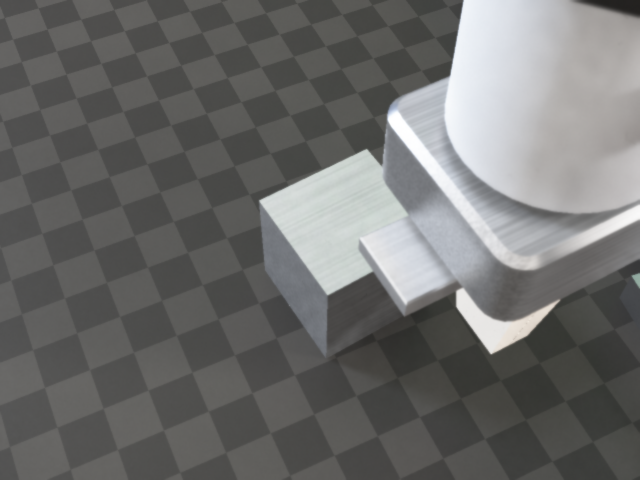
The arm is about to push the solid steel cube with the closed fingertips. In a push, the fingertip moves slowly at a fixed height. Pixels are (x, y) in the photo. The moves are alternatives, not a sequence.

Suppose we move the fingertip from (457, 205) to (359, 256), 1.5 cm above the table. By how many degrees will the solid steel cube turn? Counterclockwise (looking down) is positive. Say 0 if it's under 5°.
0

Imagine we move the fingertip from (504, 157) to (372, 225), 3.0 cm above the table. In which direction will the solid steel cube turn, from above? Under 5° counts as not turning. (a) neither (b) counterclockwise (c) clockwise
a

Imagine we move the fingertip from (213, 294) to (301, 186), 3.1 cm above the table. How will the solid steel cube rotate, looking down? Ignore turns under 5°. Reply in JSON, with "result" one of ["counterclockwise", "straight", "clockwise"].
{"result": "clockwise"}

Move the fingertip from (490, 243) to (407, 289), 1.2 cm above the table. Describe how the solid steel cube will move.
It slides, and turns clockwise by about 10° (seen from above).

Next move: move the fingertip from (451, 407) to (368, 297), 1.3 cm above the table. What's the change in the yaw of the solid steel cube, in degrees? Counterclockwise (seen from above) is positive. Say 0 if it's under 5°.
0

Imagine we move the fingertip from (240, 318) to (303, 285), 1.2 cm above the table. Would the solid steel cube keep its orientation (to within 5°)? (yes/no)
yes
